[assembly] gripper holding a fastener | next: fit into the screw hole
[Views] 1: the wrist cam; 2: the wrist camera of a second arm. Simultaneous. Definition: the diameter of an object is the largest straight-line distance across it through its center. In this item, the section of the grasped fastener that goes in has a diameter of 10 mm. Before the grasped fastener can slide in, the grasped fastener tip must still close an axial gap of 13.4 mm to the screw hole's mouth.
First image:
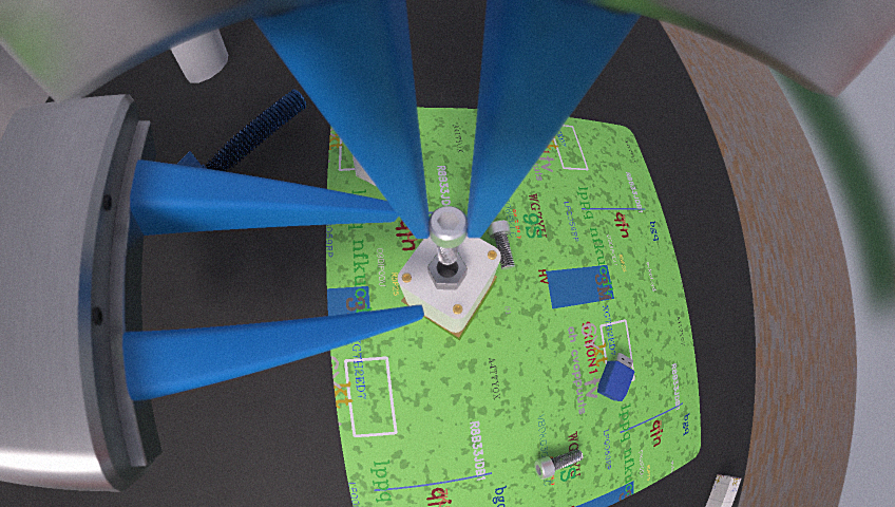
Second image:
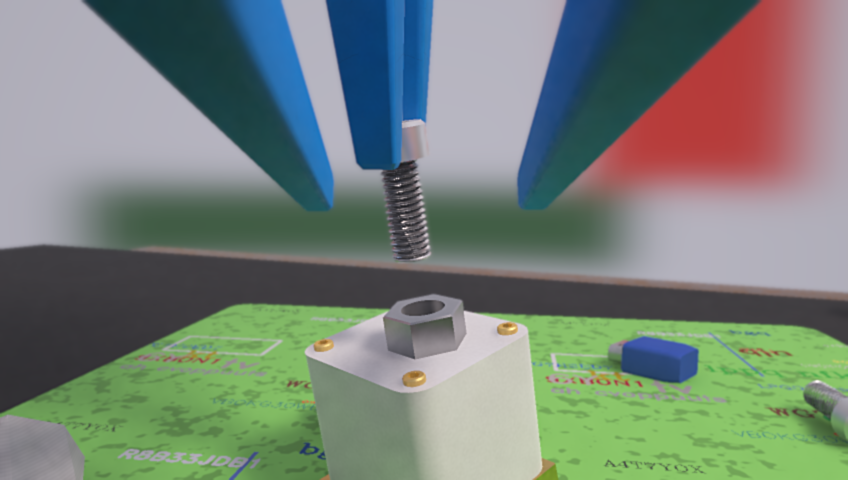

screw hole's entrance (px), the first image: (447, 267)
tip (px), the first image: (447, 255)
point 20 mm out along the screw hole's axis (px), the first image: (447, 251)
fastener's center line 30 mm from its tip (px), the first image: (448, 225)
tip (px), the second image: (412, 257)
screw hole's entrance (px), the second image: (422, 307)
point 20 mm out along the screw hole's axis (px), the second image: (411, 231)
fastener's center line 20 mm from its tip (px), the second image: (400, 178)
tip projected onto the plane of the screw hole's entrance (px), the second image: (419, 307)
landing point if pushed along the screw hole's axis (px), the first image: (447, 266)

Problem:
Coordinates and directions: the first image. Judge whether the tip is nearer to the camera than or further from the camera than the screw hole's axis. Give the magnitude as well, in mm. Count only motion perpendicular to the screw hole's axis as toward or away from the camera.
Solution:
further, 1 mm

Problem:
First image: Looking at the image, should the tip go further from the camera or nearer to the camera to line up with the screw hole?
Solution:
nearer

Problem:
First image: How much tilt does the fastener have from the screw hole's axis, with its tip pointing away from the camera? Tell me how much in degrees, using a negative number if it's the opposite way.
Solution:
0

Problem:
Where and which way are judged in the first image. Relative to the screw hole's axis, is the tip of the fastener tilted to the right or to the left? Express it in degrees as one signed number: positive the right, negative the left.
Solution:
0
